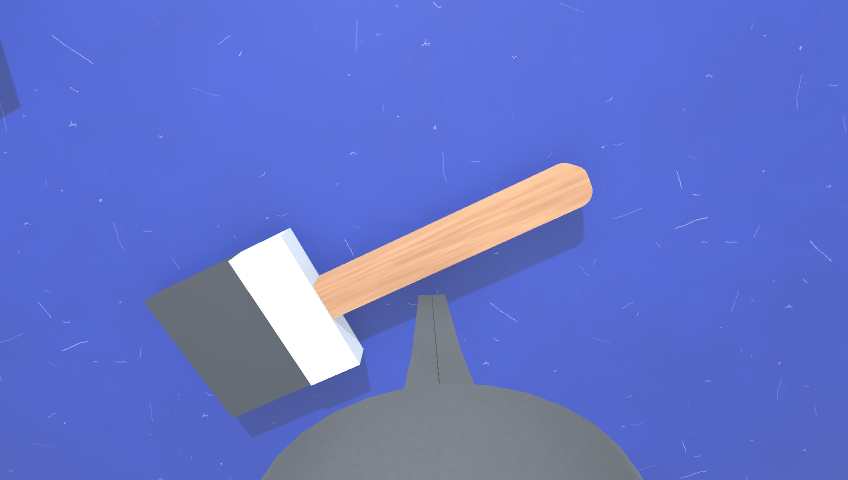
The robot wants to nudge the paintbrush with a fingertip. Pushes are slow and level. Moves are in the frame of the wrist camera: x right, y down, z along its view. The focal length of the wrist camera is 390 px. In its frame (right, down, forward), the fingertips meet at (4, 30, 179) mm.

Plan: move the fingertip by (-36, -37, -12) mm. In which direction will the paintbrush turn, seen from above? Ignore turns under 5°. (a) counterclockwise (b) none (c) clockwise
a

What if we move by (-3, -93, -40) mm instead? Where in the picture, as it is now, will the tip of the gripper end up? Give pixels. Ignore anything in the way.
(425, 61)

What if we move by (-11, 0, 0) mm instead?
(408, 305)

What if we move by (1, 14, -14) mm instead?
(435, 343)

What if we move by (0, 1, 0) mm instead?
(431, 306)
